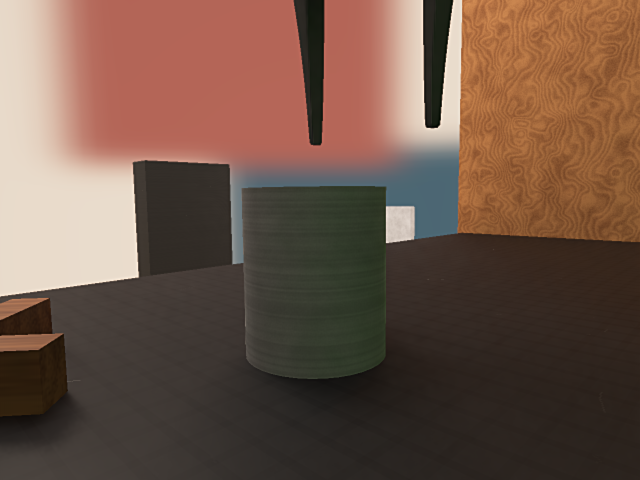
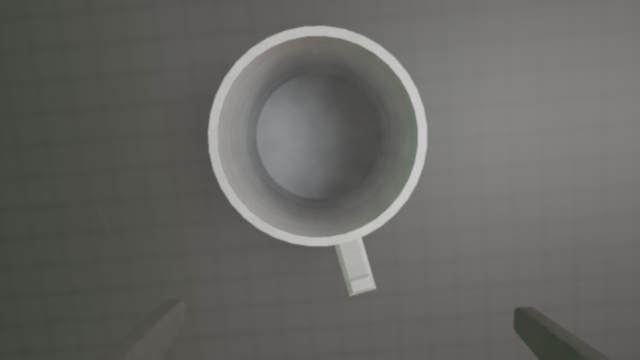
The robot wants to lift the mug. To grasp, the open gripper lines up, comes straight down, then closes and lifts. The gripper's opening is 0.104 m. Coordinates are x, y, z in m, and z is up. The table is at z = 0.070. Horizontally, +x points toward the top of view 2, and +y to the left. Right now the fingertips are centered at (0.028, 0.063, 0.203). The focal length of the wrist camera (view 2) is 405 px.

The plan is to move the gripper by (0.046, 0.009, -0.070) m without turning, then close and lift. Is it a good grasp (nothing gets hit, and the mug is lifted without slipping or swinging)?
Yes

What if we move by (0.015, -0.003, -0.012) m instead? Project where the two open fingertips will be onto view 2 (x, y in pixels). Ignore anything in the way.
(204, 253) and (508, 260)

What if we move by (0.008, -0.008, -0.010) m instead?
(217, 275) and (525, 282)

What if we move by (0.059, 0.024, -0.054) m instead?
(165, 126) and (405, 131)

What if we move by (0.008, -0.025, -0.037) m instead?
(277, 252) and (534, 258)

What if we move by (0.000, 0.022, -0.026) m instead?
(150, 280) and (424, 286)
